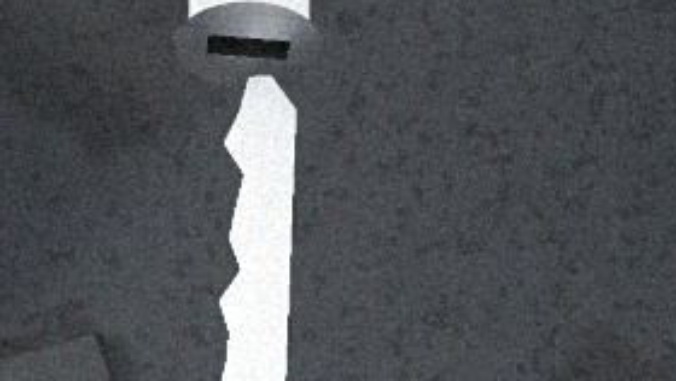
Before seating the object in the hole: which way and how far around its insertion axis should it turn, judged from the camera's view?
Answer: clockwise 17°
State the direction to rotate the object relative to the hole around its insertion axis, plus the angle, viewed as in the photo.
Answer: clockwise, 17°
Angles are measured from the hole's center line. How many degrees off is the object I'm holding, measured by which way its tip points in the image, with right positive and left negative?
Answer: 2°
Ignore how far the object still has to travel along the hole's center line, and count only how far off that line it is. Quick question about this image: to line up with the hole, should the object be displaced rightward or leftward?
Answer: It should be displaced leftward.
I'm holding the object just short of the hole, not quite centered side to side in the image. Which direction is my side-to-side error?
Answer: Rightward.
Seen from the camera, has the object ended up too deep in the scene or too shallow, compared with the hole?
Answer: Too deep
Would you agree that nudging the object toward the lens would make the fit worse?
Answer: No
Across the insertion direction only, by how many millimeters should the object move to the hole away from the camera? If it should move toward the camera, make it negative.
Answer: -3.9 mm
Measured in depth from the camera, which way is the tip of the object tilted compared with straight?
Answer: Toward the camera
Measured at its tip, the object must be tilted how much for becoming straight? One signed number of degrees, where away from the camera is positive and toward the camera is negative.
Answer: +11°
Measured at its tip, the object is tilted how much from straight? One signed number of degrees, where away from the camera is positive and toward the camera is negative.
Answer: -11°
